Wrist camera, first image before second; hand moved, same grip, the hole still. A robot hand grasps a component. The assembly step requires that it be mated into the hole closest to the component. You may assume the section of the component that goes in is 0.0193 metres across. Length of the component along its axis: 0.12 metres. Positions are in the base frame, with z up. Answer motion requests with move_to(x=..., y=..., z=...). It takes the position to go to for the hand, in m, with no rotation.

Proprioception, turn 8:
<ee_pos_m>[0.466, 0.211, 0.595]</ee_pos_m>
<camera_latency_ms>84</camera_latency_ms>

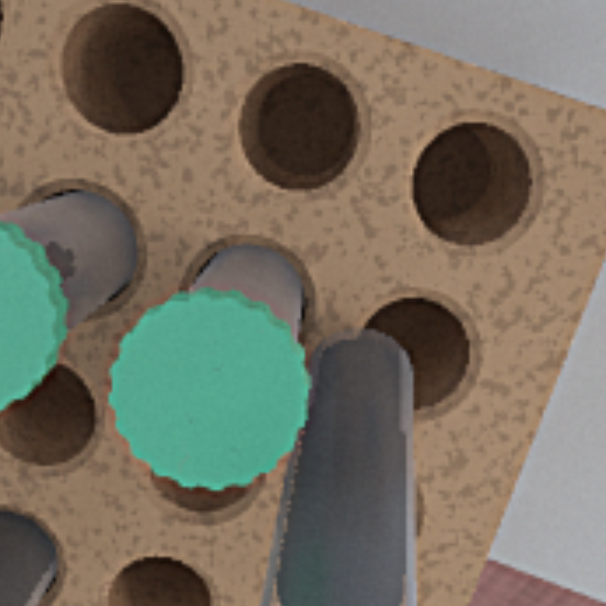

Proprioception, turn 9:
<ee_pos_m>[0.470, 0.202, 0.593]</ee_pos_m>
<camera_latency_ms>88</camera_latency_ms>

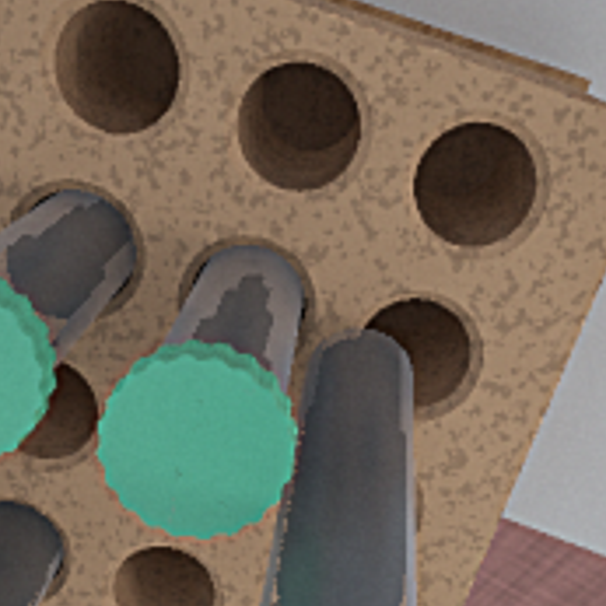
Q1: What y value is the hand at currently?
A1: 0.202 m

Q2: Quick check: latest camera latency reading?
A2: 88 ms

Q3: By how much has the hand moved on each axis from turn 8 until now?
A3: [0.004, -0.009, -0.002]
